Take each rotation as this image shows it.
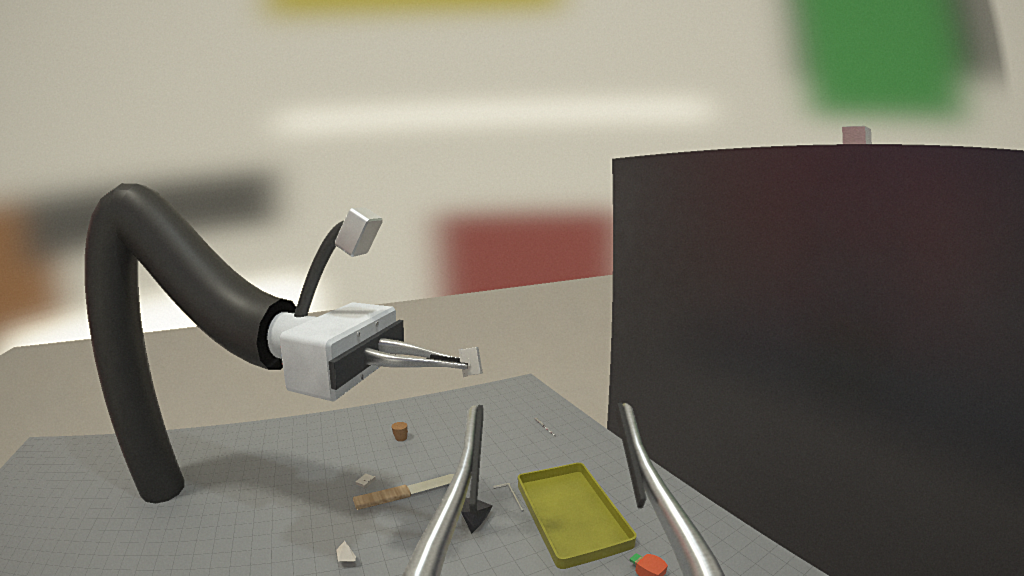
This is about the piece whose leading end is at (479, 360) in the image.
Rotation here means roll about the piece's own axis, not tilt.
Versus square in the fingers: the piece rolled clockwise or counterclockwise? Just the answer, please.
Clockwise
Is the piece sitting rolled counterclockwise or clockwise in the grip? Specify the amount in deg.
Clockwise, 16.8 degrees
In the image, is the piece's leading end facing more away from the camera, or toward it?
Toward
